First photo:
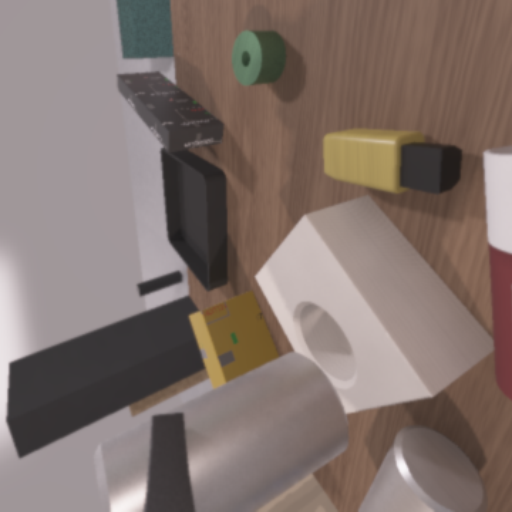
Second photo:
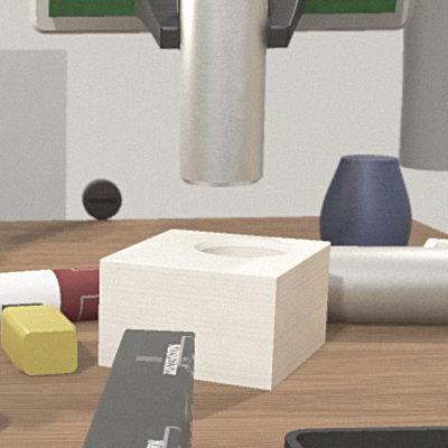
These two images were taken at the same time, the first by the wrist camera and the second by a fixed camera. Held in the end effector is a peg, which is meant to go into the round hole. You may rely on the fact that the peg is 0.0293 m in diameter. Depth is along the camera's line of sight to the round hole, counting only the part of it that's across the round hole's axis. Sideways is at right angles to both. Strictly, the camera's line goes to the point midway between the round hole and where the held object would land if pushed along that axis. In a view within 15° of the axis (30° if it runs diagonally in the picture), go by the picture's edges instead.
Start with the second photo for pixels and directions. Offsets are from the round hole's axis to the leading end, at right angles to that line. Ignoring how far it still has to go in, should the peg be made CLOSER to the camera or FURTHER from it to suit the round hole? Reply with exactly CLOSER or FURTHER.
CLOSER
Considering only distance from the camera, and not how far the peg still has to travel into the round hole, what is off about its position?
It is too far from the camera
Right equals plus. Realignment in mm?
8.7 mm
